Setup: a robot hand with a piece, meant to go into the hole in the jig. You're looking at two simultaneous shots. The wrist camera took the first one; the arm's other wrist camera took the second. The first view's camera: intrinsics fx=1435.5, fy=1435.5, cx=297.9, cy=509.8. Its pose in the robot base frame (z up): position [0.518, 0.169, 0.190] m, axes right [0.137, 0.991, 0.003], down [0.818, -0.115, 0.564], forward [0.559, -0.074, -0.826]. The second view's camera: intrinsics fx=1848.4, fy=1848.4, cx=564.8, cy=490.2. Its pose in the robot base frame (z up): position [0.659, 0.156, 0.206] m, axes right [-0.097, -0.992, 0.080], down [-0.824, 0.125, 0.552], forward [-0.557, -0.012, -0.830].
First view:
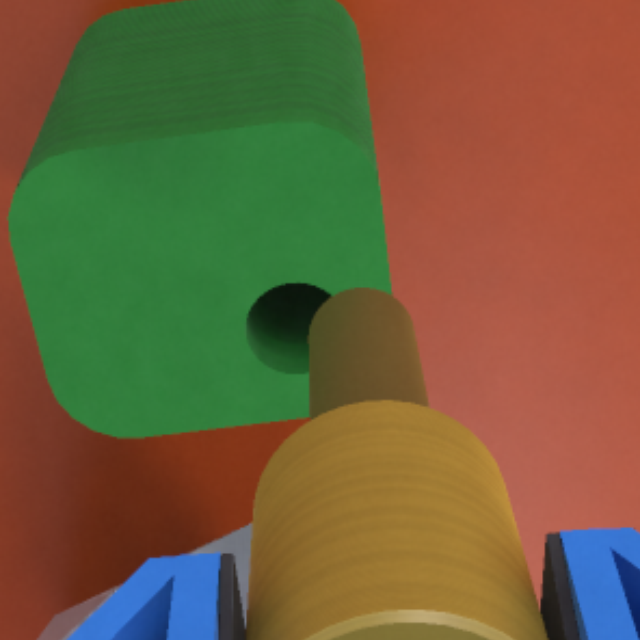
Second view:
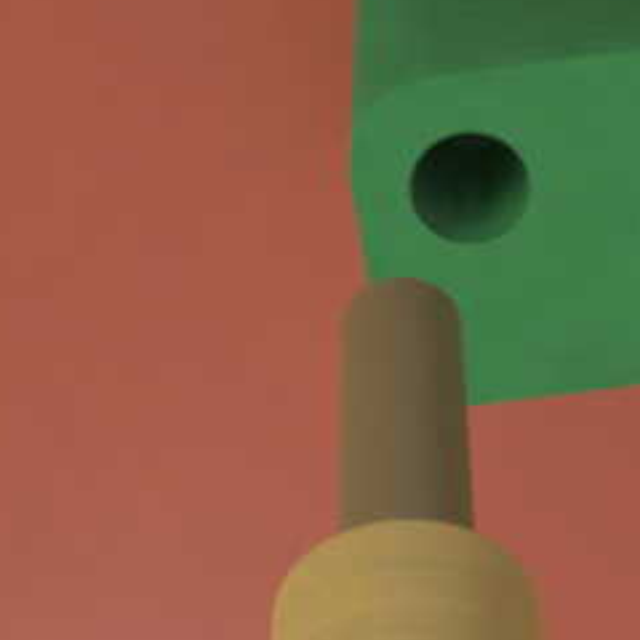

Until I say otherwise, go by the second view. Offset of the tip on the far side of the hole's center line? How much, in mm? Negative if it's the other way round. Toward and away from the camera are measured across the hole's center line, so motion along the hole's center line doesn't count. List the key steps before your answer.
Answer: The second view: tip at [402, 327], hole at [470, 189]
The first view: tip at [361, 338], hole at [296, 329]
Let g be the gap along the axis, d the offset away from the second view's camera, and s the offset to the right in the second view
s ≈ -6.6 mm
In the second view it looks 11.2 mm out along the axis: 0.41 g + 0.91 d + 0.04 s = 11.2
In the first view it looks 0.9 mm out along the axis: 0.46 g - 0.89 d + 0.04 s = 0.9
Solving: g = 14.4 mm, d = 6.1 mm
Answer: 6.1
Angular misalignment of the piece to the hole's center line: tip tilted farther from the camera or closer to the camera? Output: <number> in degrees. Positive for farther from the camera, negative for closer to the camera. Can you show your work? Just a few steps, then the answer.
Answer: If it were straight, the piece would be seen about 28° from end-on
It's seen about 35° from end-on
Its rear end leans 35 - 28 = 7° farther from the camera, so its tip points closer to the camera
Answer: -7
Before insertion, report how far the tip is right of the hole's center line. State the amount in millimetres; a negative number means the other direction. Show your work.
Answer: Tip at [402, 327], hole at [470, 189]
Gap along the axis ≈ 14.4 mm
Pushed straight in, it lands at [401, 253]
Its miss has a component of 71.8 px left
Scale that way ≈ 10.94 px/mm
Offset = 71.8 / 10.94 = 6.6 mm
Answer: -6.6
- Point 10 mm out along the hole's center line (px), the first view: [296, 374]
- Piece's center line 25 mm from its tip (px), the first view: [373, 450]
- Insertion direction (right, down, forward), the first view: [0.00, -0.56, 0.83]
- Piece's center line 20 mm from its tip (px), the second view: [405, 474]
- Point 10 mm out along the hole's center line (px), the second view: [474, 237]
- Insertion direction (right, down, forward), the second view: [-0.08, -0.55, 0.83]
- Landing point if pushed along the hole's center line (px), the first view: [356, 274]
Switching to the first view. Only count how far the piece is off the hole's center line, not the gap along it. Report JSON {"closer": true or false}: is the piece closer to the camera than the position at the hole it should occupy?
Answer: {"closer": true}
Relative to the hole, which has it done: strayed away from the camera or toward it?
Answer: toward
